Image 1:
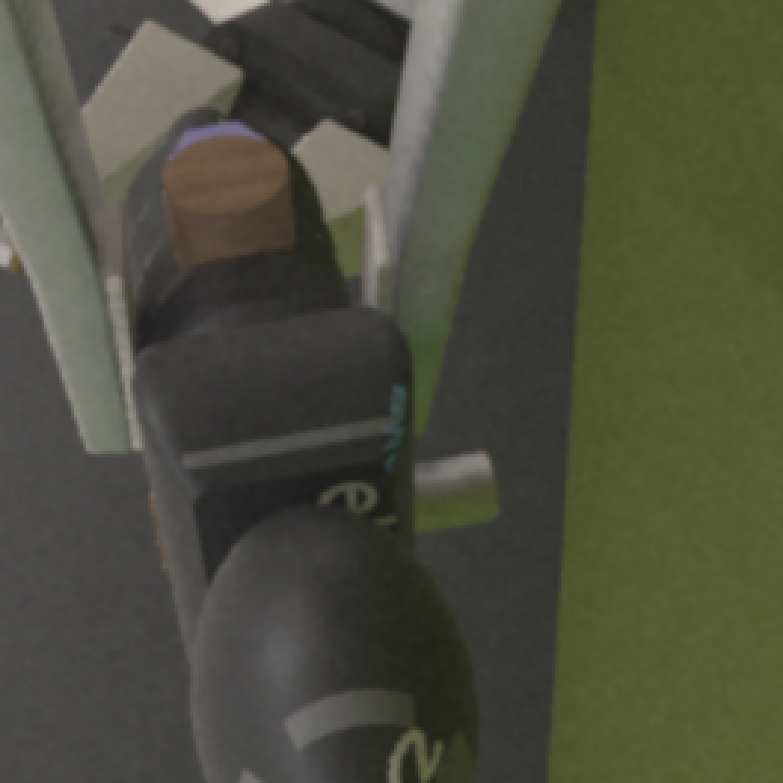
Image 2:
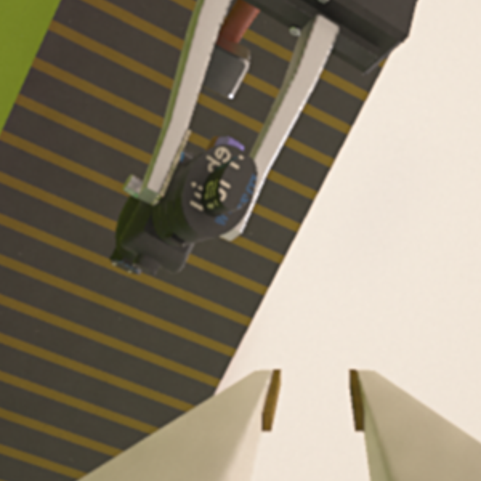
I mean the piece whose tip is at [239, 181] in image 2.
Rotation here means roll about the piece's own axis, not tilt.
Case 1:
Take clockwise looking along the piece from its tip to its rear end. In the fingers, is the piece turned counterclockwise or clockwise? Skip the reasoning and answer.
Clockwise
